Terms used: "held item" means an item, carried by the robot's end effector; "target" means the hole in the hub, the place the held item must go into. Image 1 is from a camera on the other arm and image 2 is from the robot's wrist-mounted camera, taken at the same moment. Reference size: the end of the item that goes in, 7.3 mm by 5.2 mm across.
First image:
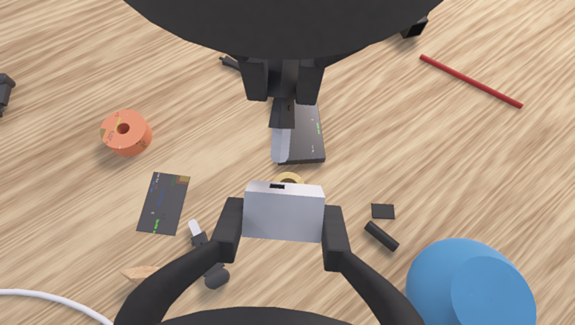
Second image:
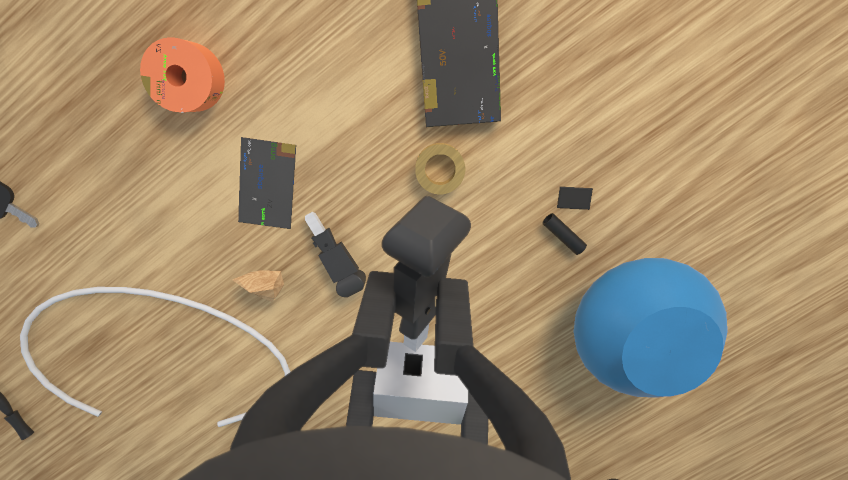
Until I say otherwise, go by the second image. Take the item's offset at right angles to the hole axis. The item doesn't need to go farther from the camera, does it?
No, it doesn't.

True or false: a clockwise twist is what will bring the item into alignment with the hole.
False

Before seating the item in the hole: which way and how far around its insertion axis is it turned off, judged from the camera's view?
clockwise 30.3°

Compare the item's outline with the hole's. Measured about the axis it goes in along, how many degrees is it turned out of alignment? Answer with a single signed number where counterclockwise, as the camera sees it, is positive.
-30.3 degrees

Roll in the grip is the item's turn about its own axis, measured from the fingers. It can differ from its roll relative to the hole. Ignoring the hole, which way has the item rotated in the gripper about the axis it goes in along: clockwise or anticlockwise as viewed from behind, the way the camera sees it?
clockwise

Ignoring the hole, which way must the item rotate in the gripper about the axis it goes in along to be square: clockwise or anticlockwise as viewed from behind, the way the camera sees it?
anticlockwise
